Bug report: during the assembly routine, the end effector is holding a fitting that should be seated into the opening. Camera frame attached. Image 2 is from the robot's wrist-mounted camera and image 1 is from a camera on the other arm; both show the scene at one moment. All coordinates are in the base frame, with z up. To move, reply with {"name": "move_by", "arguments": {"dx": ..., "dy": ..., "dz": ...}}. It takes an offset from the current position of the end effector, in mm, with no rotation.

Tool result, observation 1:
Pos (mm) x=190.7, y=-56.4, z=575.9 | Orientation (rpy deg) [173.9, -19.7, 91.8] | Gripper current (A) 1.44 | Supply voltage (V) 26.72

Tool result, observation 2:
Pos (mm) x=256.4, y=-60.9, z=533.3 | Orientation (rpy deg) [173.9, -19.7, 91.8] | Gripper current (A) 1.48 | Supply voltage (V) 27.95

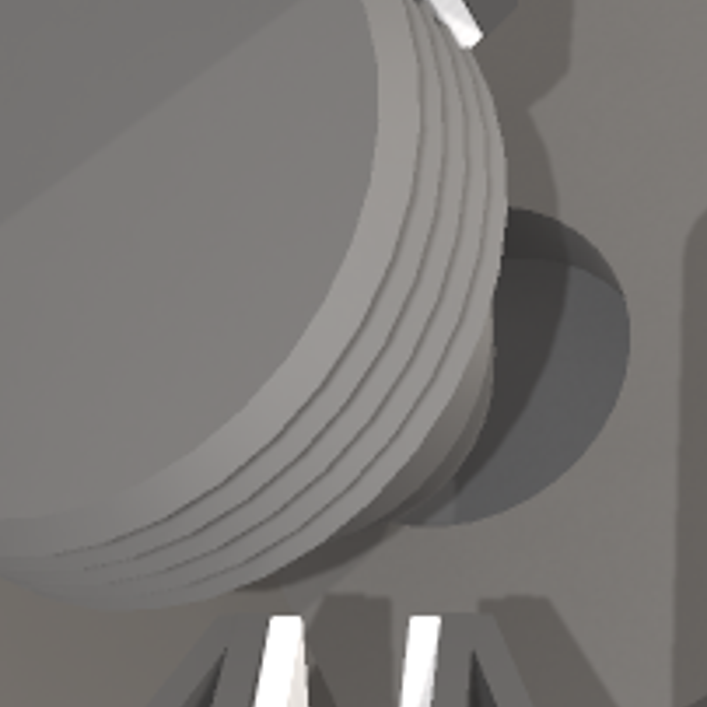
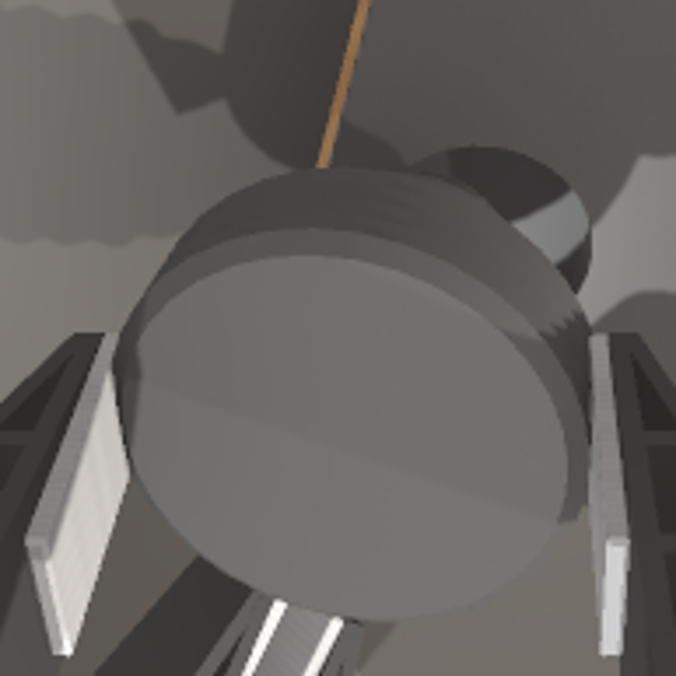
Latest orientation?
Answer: [173.9, -19.7, 91.8]
